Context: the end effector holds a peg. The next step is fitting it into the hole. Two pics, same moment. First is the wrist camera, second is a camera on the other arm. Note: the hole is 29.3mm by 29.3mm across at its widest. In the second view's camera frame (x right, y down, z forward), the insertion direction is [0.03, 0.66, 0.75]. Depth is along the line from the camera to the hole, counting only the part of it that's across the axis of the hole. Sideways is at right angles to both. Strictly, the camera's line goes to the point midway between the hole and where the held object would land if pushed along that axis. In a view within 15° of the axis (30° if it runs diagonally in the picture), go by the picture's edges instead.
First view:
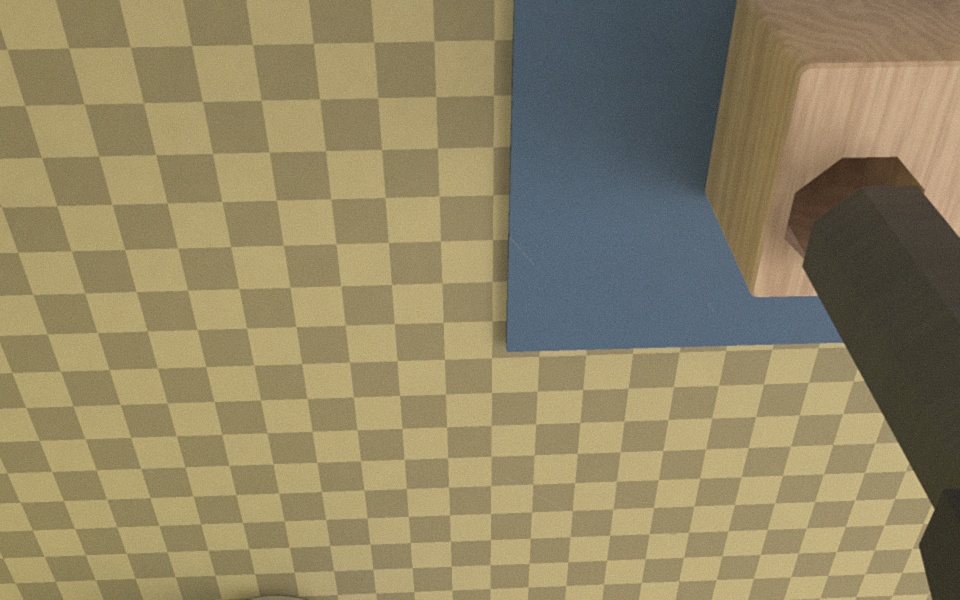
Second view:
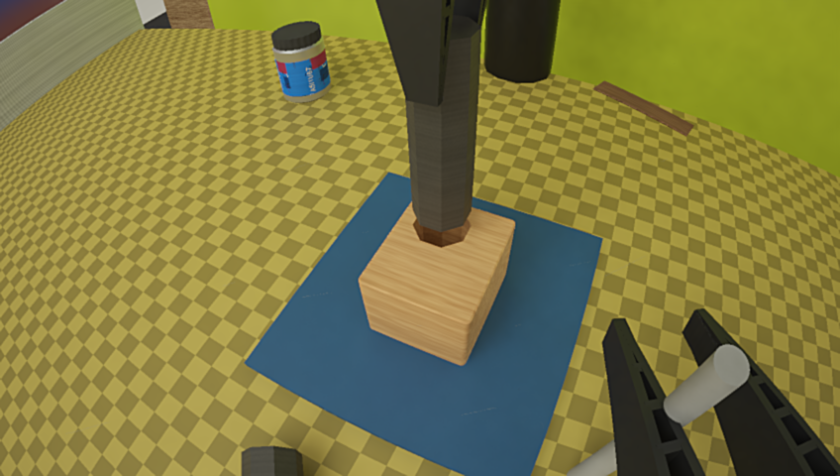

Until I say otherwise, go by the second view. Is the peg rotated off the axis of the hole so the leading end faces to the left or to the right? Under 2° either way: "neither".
neither
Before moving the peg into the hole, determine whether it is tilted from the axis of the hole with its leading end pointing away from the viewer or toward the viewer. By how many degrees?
0°
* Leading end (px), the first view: x=872, y=242
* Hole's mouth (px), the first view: x=853, y=214
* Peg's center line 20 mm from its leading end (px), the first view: x=909, y=298
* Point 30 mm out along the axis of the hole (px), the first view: x=907, y=294
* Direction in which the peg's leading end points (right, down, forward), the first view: [-0.04, -0.61, 0.79]
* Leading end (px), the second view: x=441, y=210
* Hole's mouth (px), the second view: x=441, y=225
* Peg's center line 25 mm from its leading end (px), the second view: x=441, y=173
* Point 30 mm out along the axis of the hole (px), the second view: x=442, y=183
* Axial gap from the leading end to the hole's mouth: 11 mm
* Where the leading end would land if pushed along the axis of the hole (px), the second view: x=441, y=224
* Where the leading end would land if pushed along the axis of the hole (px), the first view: x=853, y=214
